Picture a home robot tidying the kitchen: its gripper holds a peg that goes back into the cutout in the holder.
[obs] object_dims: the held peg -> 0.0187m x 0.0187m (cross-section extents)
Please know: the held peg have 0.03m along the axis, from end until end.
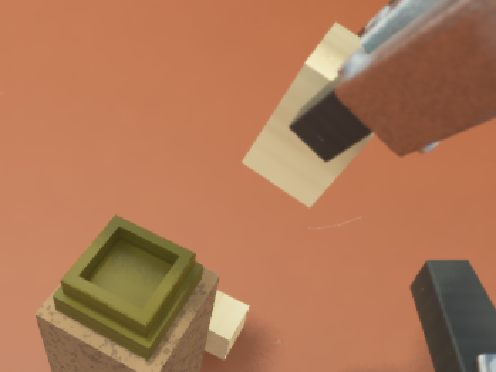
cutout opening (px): (129, 265)
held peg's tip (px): (290, 162)
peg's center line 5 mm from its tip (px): (300, 148)
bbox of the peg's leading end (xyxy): [241, 120, 334, 208]
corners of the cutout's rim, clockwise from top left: (119, 226), (179, 255), (142, 309), (78, 275)
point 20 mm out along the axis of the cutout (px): (128, 217)
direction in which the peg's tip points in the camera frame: [-0.31, 0.52, 0.80]
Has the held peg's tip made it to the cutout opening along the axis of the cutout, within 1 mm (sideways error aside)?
no
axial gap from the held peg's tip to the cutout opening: 29.5 mm
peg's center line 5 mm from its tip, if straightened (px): (294, 146)
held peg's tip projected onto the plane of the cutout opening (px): (267, 237)
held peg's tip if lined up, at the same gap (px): (128, 191)
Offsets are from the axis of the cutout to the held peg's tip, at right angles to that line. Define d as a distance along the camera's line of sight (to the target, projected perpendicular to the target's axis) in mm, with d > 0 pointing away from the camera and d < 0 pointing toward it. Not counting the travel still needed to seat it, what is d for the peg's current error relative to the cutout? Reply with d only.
16.6
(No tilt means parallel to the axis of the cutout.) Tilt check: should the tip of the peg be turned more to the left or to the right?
right
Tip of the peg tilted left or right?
Left
